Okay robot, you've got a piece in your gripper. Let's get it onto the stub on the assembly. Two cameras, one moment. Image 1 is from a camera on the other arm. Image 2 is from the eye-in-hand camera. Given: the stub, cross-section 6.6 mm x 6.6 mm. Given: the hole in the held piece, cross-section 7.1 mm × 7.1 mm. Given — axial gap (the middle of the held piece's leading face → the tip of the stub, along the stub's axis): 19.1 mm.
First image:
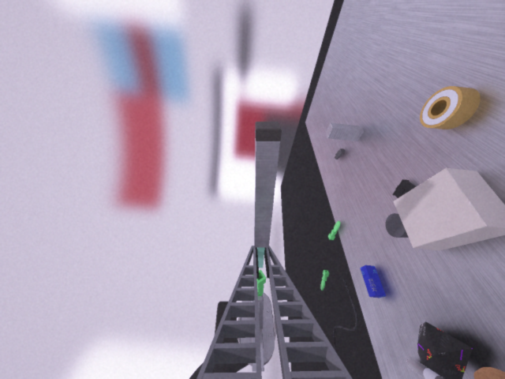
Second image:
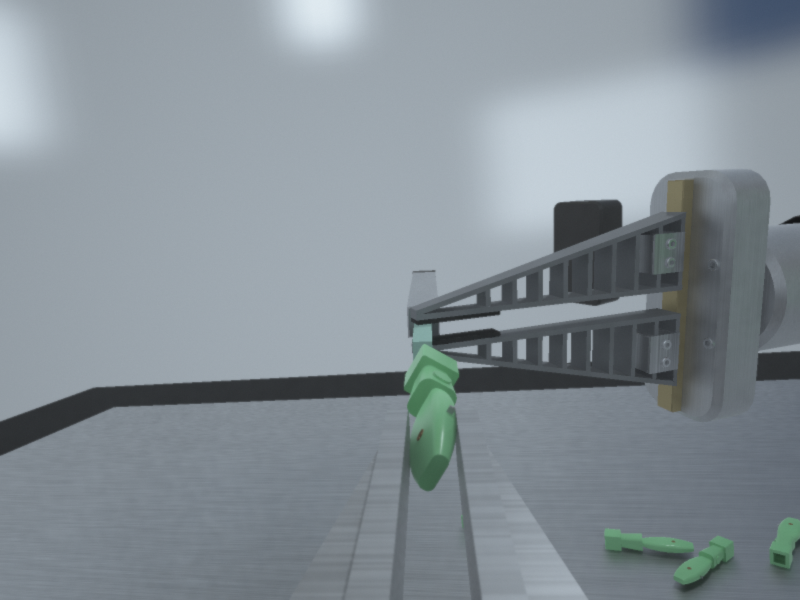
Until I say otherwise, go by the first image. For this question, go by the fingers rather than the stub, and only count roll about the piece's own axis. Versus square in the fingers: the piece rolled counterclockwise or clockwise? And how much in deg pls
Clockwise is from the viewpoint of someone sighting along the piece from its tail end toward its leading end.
clockwise, 31°
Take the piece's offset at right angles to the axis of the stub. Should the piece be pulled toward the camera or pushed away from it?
pushed
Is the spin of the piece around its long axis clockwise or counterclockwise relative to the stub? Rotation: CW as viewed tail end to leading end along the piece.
clockwise
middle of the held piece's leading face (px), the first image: [259, 276]
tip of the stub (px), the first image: [259, 265]
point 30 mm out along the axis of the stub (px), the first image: [259, 278]
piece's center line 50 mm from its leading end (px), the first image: [258, 294]
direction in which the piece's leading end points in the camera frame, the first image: [0.00, -0.79, -0.61]
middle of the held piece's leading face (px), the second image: [431, 368]
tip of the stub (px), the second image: [422, 351]
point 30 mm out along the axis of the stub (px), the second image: [421, 381]
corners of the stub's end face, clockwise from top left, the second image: [412, 341], [432, 341], [432, 360], [413, 360]
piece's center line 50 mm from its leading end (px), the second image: [432, 443]
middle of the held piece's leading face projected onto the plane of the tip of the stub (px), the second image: [430, 350]
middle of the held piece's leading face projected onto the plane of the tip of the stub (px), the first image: [259, 267]
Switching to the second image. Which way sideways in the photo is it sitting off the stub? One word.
right
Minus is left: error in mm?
3 mm
